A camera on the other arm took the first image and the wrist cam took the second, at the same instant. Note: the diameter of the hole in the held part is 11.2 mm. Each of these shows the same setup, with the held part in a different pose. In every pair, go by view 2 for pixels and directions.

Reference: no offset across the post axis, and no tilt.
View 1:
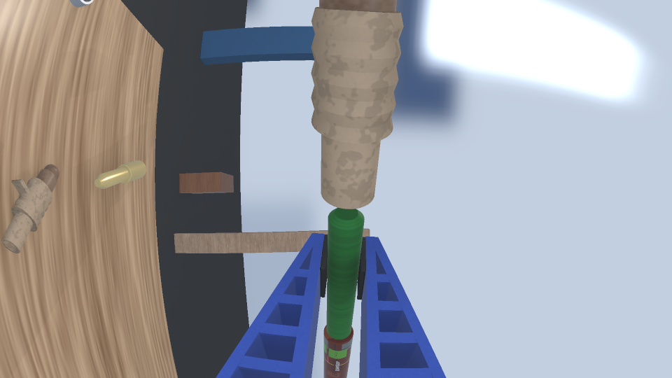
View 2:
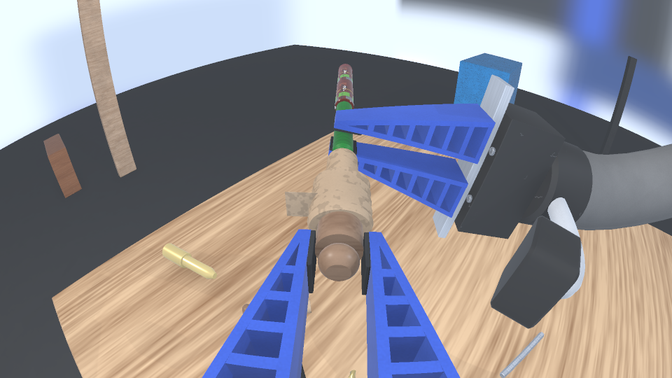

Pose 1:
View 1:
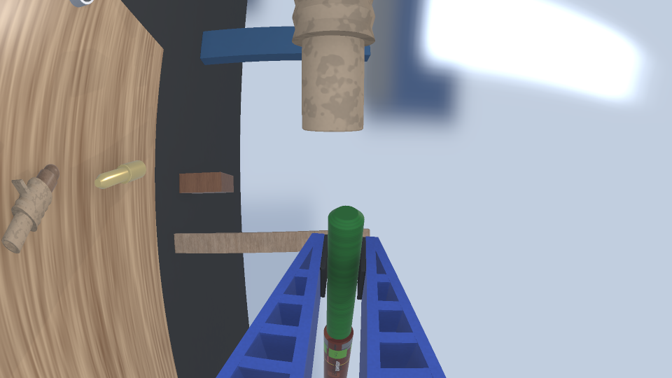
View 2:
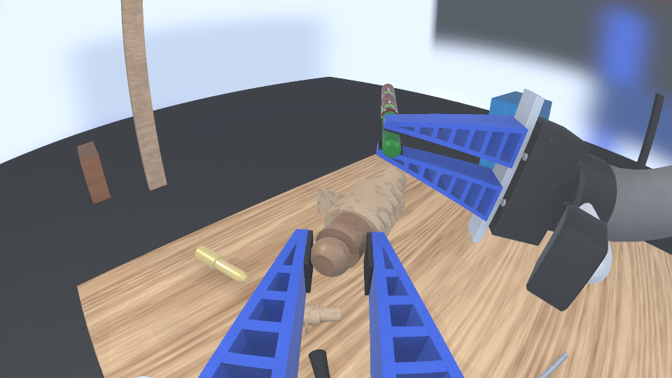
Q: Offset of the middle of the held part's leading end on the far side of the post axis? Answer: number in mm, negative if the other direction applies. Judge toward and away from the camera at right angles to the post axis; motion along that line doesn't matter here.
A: 5
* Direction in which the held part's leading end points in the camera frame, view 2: [0.45, -0.43, 0.78]

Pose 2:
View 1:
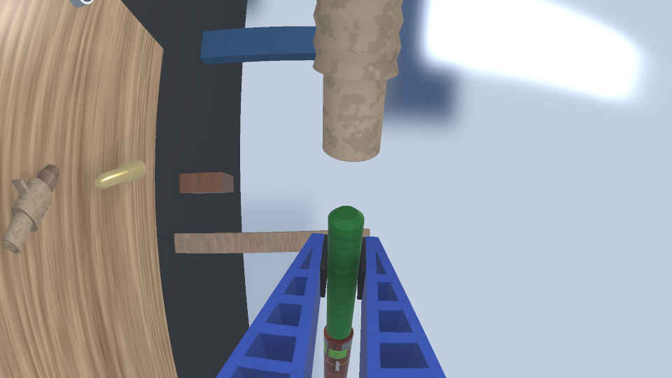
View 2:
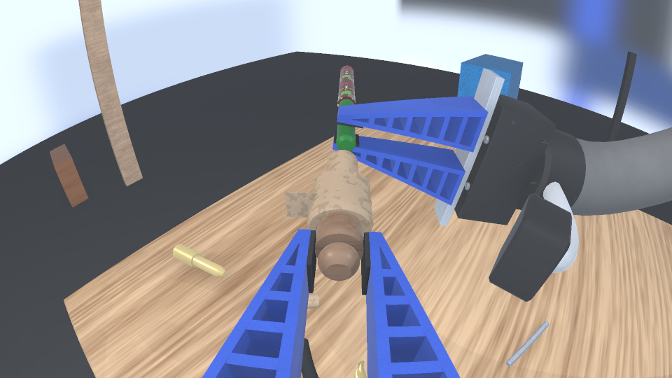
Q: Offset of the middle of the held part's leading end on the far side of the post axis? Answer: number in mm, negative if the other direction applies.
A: 0
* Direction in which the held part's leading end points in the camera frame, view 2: [0.04, -0.58, 0.81]

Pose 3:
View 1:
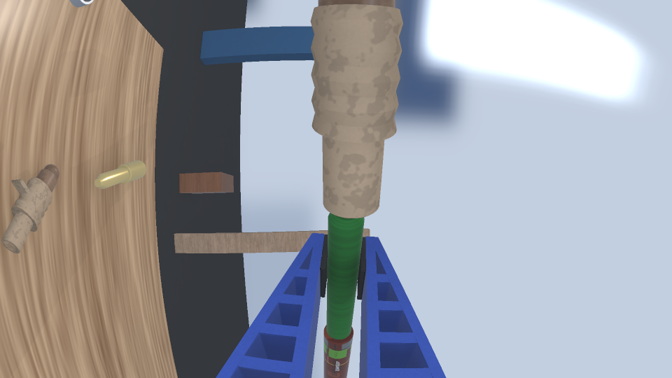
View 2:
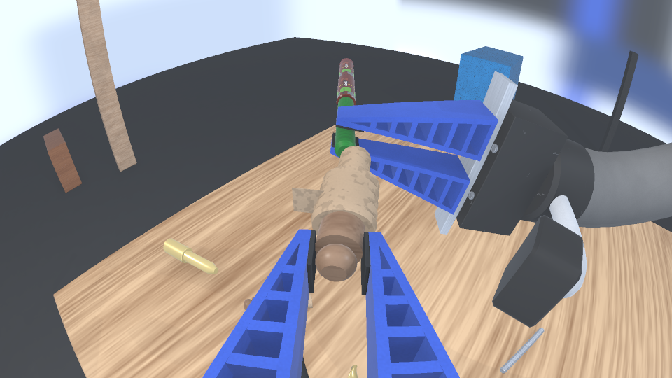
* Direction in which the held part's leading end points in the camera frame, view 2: [0.15, -0.61, 0.78]

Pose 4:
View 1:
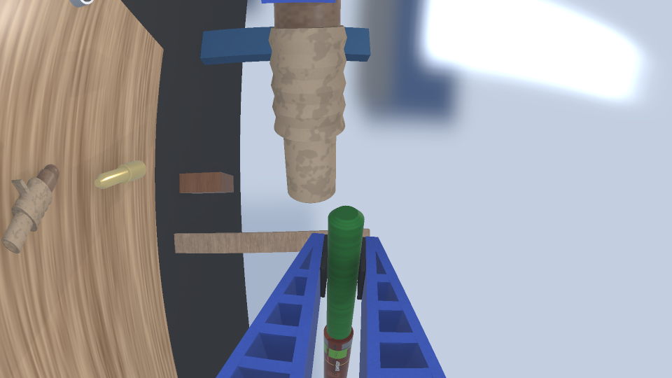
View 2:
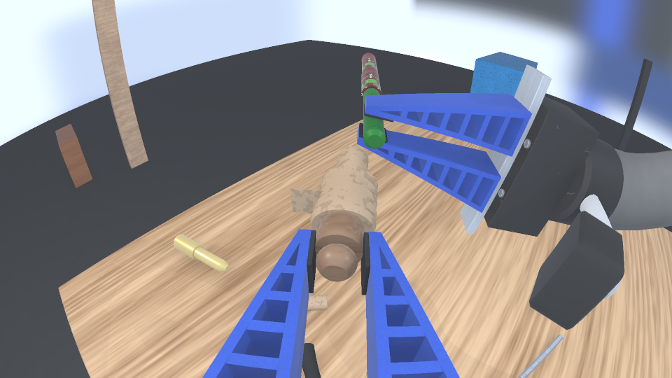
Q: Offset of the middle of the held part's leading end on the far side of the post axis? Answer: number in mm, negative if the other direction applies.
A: 9
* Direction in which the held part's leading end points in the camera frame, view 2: [0.13, -0.61, 0.78]
